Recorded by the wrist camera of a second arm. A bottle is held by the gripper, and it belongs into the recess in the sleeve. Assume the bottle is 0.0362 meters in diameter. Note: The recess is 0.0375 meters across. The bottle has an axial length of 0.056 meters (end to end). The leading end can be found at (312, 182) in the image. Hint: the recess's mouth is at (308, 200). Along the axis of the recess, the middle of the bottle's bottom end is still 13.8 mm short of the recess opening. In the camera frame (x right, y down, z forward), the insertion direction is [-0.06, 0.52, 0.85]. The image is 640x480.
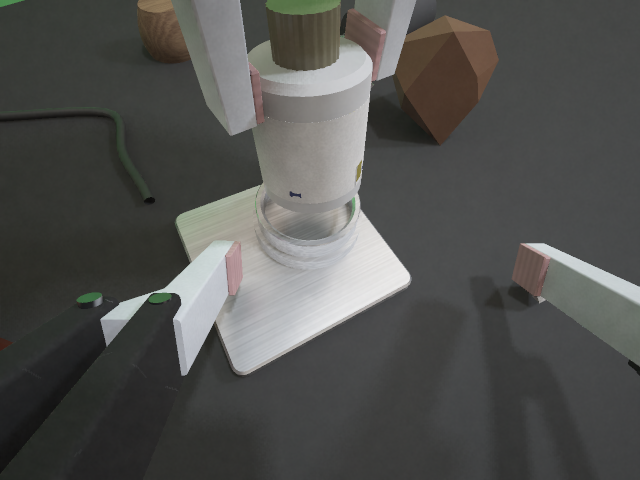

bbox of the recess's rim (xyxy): [263, 168, 352, 238]
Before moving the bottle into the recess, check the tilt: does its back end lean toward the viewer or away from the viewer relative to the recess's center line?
away
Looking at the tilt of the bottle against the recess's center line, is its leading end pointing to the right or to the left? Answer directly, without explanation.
right
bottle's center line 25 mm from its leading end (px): (309, 121)
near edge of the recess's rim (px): (306, 238)
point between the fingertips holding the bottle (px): (307, 87)
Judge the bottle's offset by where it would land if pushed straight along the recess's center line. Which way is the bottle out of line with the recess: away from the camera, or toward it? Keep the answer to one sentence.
It is out of line toward the camera.
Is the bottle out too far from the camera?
No
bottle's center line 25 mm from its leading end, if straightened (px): (315, 127)
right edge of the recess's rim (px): (352, 203)
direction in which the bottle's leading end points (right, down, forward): [0.02, 0.62, 0.78]
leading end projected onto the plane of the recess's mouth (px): (311, 204)
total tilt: 8.3°
